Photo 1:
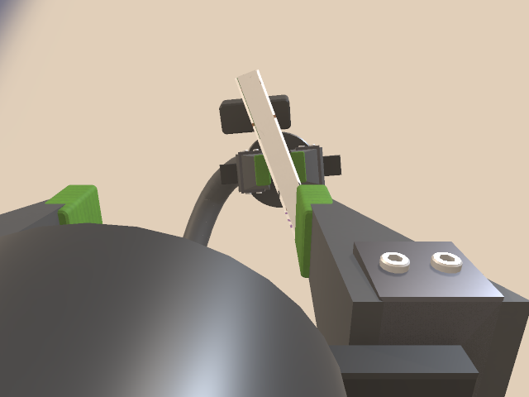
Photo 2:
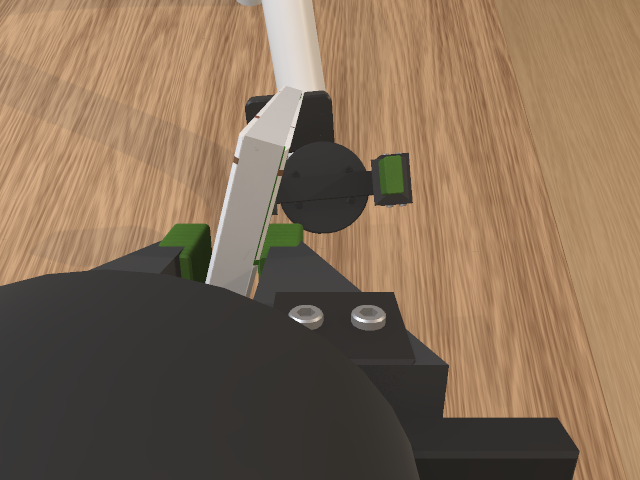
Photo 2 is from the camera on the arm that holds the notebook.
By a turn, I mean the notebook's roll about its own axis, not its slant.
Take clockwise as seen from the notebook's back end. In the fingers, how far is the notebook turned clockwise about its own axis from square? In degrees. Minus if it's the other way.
16
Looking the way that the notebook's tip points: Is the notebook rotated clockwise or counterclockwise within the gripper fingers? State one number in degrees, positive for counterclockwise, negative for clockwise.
-16
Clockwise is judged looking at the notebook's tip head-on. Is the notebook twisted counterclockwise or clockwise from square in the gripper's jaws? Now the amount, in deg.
16 degrees counterclockwise
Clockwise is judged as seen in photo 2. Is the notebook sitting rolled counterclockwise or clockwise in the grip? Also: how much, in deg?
16 degrees clockwise
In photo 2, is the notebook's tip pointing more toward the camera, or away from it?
away
